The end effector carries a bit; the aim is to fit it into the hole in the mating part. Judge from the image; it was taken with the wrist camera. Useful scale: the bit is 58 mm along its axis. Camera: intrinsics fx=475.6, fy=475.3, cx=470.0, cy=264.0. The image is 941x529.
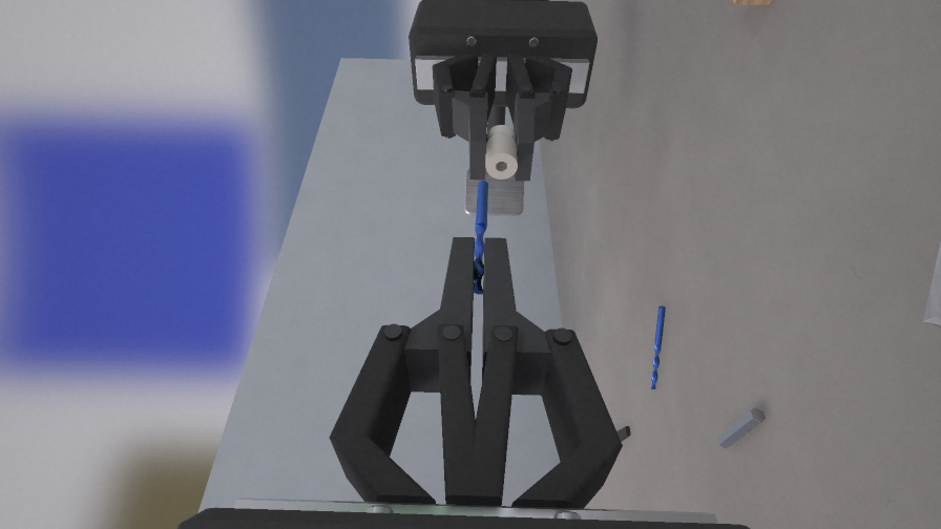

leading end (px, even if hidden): (483, 184)
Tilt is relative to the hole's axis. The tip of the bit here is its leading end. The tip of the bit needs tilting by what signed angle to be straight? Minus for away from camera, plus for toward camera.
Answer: +3°
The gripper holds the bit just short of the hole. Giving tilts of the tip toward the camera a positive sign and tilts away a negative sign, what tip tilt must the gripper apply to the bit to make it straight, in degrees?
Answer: +3°
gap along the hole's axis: 20 mm
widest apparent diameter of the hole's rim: 12 px
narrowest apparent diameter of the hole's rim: 10 px
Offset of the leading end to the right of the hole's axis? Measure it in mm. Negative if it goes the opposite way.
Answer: -8
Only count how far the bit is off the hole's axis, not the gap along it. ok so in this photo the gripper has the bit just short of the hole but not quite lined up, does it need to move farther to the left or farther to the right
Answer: farther to the right
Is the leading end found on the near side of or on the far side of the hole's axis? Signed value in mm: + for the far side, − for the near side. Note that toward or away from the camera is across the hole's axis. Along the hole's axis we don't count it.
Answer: -6
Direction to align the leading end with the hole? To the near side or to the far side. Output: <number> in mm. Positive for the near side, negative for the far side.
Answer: -6
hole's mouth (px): (501, 166)
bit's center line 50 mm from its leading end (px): (478, 273)
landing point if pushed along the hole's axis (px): (483, 155)
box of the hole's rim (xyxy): [495, 161, 507, 171]
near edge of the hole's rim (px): (501, 161)
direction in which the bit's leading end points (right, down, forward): [0.05, -0.71, 0.71]
